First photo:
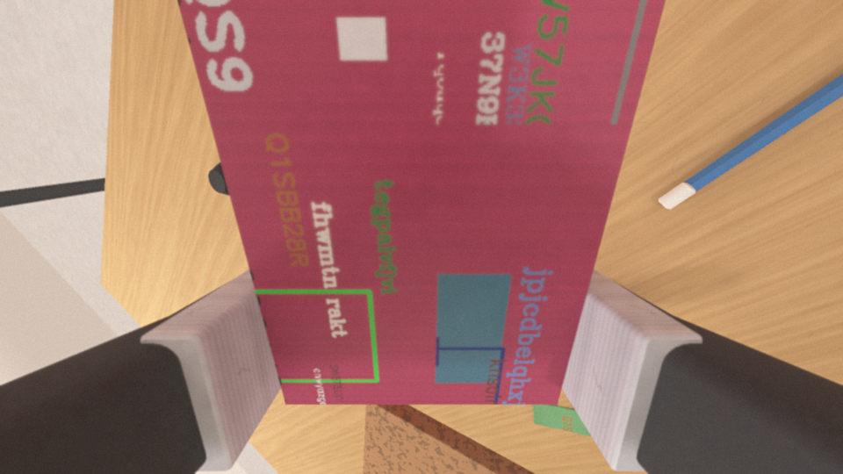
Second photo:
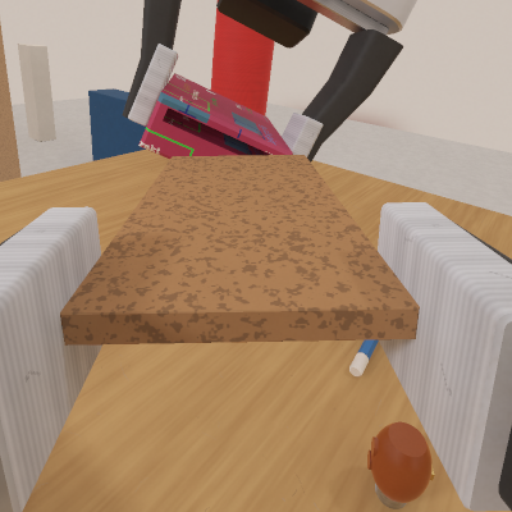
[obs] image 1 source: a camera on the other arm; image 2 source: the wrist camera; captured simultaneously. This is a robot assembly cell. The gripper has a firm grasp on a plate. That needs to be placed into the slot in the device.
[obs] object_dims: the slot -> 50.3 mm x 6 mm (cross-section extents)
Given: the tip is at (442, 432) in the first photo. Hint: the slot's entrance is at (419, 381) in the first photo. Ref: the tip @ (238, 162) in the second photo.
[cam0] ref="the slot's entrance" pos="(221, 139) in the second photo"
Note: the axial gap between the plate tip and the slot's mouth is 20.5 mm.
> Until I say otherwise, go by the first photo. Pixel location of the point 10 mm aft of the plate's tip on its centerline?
(438, 456)

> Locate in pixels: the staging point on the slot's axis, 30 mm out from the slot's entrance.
(419, 455)

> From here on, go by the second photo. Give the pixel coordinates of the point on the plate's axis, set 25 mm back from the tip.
(238, 180)

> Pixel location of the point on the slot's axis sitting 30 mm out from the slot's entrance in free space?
(224, 161)

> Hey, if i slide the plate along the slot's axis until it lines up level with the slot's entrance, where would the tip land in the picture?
(234, 147)

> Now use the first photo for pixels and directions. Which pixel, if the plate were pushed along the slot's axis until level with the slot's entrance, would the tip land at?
(445, 379)

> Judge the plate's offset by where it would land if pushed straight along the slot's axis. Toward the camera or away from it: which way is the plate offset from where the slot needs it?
Away

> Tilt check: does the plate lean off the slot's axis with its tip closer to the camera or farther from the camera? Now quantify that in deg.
3° farther

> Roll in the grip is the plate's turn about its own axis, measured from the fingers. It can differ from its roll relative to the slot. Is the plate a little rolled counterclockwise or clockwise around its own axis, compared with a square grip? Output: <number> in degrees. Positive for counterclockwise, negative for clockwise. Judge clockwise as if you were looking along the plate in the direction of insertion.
0

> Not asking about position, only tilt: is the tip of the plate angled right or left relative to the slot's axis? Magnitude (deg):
6° right

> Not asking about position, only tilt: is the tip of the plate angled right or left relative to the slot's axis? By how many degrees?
6° right

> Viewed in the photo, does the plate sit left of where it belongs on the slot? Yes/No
No

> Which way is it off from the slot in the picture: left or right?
Right

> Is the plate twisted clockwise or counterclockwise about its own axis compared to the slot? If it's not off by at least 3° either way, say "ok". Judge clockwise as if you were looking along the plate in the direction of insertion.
Counterclockwise
